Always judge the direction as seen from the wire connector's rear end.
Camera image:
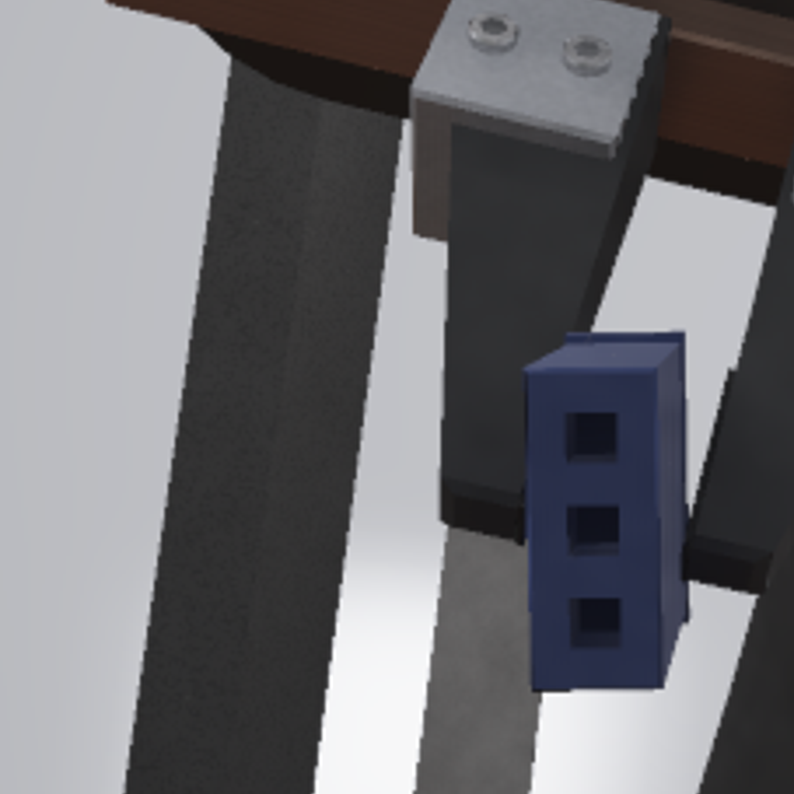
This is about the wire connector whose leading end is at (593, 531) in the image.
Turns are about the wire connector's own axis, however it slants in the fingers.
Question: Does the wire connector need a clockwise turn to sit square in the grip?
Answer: no
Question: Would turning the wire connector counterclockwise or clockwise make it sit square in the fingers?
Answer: counterclockwise
